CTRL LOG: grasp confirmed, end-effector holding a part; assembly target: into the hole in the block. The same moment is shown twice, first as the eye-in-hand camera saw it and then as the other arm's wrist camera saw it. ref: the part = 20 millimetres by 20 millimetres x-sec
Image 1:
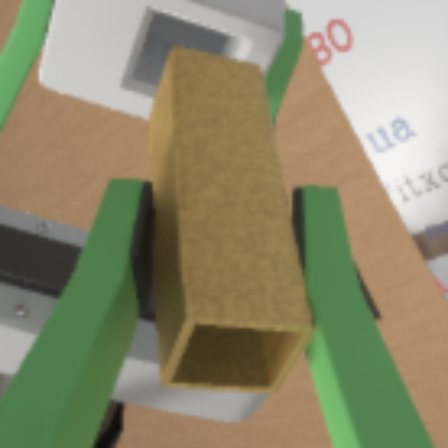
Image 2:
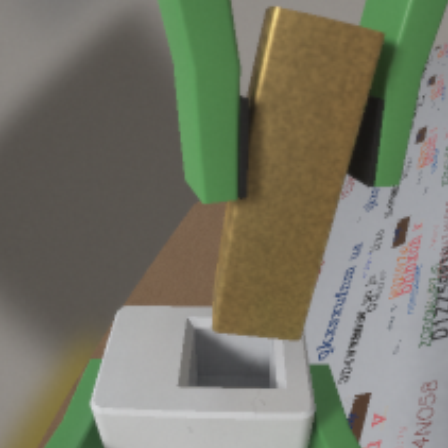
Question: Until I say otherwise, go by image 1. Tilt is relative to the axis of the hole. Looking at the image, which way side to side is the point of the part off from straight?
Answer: Left
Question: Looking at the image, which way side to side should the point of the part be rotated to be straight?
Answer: Right
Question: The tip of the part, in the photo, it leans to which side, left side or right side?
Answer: left
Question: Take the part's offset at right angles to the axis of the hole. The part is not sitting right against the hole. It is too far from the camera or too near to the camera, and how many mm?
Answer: Too near to the camera, by 1.7 mm.
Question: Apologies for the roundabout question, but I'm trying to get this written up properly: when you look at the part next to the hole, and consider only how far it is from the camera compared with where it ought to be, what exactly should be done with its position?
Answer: Move it farther from the camera
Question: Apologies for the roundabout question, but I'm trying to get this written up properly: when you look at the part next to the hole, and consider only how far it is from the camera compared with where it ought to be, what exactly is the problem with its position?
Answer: It's too close to the camera
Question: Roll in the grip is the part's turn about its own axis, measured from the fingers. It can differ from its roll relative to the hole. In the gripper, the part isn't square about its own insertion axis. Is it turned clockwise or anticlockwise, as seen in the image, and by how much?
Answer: clockwise, 18°
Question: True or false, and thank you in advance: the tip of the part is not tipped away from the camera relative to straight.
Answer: False
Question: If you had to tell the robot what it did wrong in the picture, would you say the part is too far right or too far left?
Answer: I'd say it's too far right.
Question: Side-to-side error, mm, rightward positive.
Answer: 5.4 mm
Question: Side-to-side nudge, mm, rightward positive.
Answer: -5.4 mm
